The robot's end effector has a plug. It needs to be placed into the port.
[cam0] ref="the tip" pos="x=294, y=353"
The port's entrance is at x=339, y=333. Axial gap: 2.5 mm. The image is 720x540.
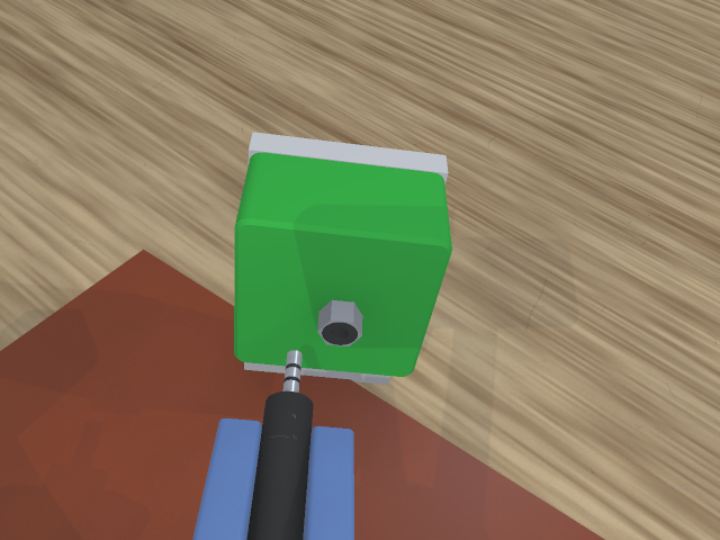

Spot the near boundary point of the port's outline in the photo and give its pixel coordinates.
x=340, y=328
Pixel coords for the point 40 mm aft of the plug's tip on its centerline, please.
x=276, y=522
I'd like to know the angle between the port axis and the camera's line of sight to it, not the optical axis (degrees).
51°
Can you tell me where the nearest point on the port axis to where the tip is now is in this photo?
x=339, y=342
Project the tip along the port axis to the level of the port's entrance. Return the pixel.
x=295, y=344
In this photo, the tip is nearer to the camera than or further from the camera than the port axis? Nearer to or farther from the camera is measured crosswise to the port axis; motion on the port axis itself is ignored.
Further
